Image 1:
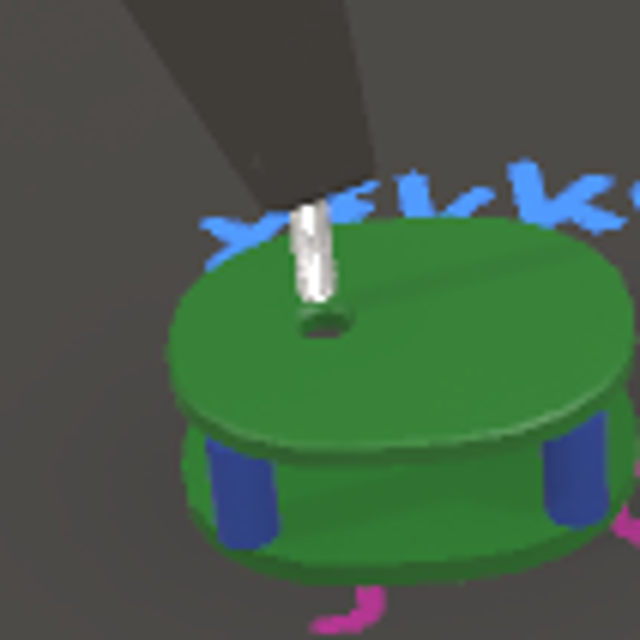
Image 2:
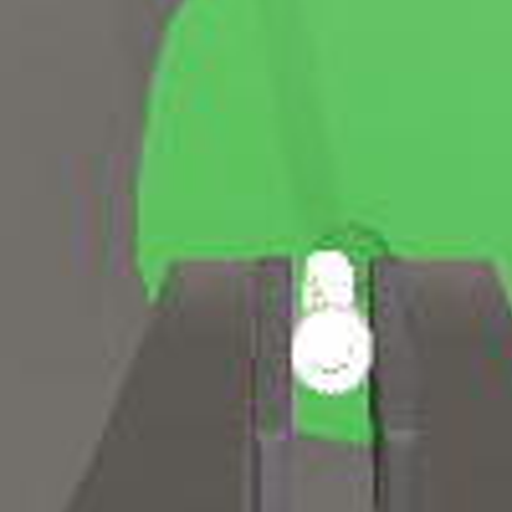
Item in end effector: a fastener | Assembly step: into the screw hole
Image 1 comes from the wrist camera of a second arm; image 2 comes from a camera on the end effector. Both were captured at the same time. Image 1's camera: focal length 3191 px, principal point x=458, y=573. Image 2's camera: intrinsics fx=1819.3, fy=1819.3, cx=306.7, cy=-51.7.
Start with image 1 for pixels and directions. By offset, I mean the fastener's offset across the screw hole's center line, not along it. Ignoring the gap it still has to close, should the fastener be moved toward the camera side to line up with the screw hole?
Yes
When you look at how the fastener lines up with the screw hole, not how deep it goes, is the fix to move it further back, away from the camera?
No
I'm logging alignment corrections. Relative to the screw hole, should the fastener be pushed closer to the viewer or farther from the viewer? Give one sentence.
It should be pushed closer to the viewer.
